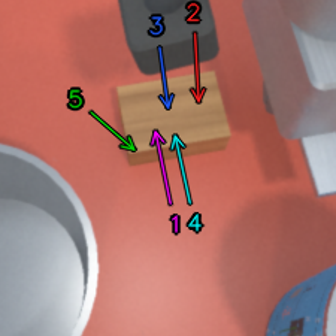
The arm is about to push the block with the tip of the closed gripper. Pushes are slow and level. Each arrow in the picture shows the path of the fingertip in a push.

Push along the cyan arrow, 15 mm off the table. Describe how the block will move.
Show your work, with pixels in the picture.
The push goes from (190, 203) to (175, 136).
In the picture, it goes mostly up.
The center of mass is at (171, 118).
The push's line passes through the center of mass.
Pushing up, through the center of mass, slides it with almost no turn.
Answer: It slides along with almost no turn.
